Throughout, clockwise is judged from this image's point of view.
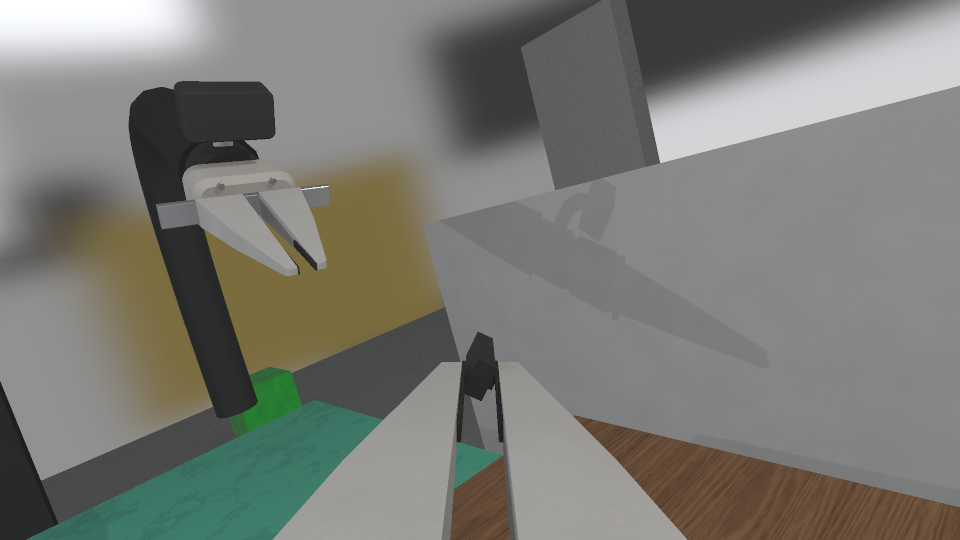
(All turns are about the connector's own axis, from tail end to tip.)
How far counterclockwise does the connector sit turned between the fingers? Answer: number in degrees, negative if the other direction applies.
-25
